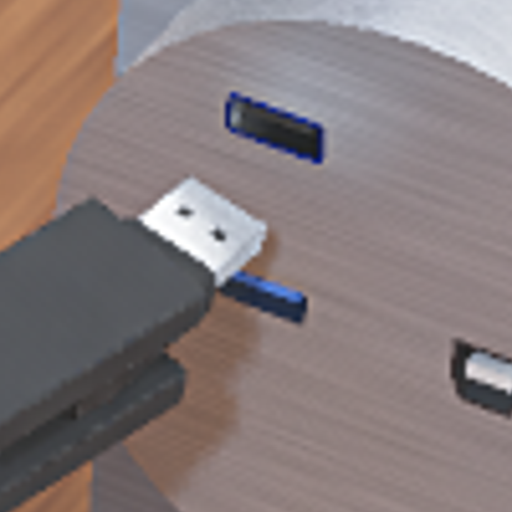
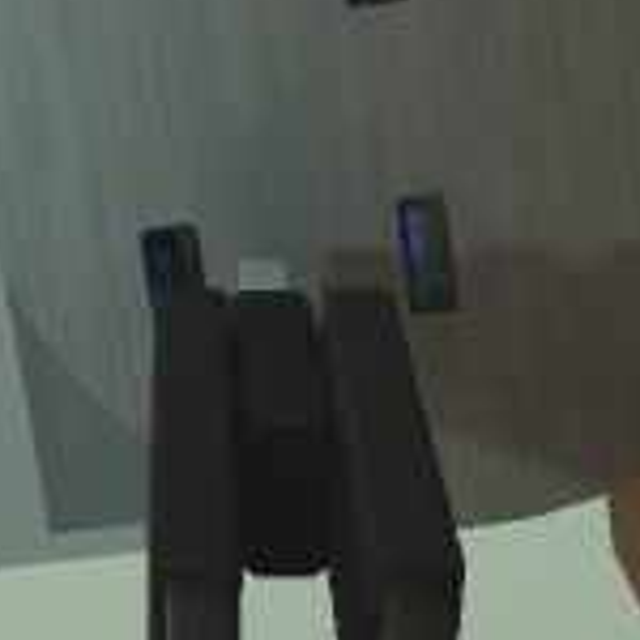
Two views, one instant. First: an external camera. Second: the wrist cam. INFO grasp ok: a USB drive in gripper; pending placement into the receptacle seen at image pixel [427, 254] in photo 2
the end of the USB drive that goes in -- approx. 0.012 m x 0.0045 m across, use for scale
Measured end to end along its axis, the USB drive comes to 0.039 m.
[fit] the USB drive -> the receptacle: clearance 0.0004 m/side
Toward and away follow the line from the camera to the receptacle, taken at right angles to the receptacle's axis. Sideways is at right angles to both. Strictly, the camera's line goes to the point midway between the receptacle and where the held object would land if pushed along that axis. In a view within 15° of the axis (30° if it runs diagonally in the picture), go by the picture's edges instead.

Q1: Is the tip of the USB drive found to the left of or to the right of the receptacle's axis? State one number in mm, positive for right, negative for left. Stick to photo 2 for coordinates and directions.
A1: -17.3
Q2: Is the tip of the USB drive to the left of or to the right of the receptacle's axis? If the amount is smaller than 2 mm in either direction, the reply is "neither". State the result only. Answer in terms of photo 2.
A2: left
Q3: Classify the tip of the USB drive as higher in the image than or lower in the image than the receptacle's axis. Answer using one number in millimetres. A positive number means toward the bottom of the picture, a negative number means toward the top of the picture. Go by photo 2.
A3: 4.8
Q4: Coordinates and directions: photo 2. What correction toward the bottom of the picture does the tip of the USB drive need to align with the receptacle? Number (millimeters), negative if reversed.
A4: -4.8
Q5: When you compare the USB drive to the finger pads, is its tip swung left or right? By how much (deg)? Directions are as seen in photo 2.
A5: 0 degrees
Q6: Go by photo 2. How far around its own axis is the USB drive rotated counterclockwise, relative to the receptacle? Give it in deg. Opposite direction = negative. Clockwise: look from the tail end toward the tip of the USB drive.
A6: -9
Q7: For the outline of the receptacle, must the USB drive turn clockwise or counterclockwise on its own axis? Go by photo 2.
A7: counterclockwise
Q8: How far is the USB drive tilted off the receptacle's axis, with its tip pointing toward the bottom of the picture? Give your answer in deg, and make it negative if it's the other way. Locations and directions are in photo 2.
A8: -7
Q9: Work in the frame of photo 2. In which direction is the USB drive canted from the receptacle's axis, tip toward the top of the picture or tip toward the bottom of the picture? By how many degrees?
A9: 7 degrees up
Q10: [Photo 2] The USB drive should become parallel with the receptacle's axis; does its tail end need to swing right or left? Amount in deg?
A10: 4 degrees left
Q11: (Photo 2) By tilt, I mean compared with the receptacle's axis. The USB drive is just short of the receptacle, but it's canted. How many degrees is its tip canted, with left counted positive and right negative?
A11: +4°
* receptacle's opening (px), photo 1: [261, 294]
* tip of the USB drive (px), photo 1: [225, 212]
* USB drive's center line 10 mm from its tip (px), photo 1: [178, 254]
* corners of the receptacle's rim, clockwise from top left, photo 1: [218, 261], [307, 295], [304, 327], [215, 293]
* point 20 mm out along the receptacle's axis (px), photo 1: [188, 379]
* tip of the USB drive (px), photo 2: [259, 315]
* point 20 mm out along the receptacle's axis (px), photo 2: [446, 298]
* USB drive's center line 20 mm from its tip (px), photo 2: [271, 399]
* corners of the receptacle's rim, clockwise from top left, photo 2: [394, 198], [444, 191], [460, 309], [411, 316]
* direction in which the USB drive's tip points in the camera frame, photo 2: [0.00, -0.27, 0.96]
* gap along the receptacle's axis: 8.3 mm
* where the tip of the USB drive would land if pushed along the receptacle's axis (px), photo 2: [261, 296]
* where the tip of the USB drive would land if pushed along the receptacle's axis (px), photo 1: [256, 178]
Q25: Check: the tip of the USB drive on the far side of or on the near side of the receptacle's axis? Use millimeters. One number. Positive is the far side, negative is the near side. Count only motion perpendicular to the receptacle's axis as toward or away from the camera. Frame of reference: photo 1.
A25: -14.8
